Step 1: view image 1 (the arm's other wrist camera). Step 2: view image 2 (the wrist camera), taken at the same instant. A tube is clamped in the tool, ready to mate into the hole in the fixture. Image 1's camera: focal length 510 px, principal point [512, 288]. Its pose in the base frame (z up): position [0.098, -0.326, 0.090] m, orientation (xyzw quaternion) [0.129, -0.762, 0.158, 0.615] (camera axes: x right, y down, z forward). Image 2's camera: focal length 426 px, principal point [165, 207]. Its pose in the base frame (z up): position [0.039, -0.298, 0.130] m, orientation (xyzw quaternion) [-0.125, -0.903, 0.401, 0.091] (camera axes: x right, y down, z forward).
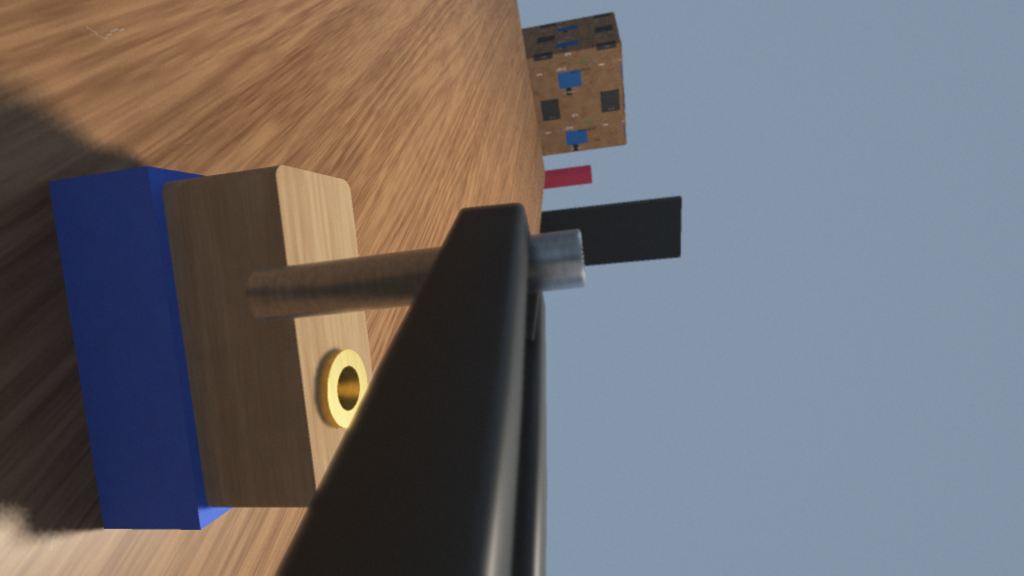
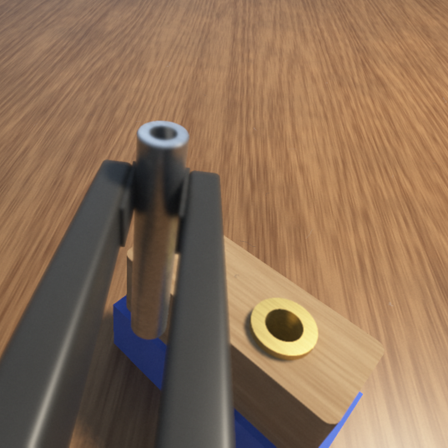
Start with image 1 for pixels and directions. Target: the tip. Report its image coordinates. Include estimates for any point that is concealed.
[263, 295]
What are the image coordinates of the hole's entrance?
[348, 388]
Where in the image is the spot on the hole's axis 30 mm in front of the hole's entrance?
[457, 382]
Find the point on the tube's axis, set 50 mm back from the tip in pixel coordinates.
[507, 266]
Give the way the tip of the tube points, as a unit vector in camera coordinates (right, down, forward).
[-0.98, 0.11, 0.17]
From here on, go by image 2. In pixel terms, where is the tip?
[148, 323]
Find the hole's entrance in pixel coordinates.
[284, 324]
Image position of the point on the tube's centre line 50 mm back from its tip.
[159, 188]
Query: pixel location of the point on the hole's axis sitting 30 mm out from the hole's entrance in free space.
[312, 259]
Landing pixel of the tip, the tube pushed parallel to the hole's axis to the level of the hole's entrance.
[148, 327]
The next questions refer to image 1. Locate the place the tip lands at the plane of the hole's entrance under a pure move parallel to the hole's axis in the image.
[255, 296]
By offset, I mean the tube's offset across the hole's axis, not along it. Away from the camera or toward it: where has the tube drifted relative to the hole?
Toward it
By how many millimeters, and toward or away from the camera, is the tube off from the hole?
35.2 mm toward the camera.
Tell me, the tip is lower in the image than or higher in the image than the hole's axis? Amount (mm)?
Higher, 22.4 mm
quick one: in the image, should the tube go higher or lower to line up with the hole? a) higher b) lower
b
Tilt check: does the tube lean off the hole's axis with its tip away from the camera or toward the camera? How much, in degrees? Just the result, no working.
Toward, 1 deg
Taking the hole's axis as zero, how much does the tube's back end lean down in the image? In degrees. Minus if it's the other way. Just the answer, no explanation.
-2
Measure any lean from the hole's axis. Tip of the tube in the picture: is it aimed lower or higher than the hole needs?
lower
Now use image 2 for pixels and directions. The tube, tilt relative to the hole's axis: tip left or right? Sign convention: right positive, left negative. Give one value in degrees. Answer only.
0
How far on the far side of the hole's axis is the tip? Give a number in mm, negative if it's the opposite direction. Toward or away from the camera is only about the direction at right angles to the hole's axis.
-15.1
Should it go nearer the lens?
No
